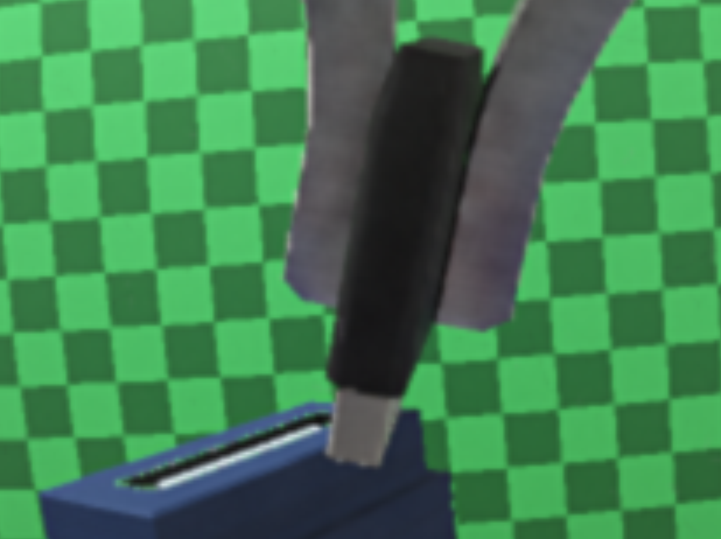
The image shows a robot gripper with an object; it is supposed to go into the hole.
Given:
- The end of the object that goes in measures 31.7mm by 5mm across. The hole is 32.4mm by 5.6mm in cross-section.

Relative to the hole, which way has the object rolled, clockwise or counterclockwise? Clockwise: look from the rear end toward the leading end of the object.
counterclockwise

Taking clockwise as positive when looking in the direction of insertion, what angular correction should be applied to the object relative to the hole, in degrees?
26°

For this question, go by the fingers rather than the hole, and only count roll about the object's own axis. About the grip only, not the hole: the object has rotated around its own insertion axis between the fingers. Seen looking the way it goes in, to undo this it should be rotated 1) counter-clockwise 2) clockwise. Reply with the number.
1

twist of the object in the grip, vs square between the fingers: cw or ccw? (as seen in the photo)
cw

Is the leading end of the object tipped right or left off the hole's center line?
left

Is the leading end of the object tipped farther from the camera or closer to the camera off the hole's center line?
farther

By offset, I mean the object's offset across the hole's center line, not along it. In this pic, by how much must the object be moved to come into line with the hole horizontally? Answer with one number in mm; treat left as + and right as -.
+15 mm

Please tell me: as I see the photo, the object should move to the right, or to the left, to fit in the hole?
To the left
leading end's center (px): (377, 403)
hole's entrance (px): (245, 447)
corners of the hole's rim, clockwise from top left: (115, 483), (317, 412), (355, 415), (154, 490)
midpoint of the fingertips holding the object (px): (394, 313)
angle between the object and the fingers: 0°
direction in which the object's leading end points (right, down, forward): [-0.22, 0.96, 0.17]
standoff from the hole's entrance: 3 mm
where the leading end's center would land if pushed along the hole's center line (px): (380, 431)
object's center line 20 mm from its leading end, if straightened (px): (361, 216)
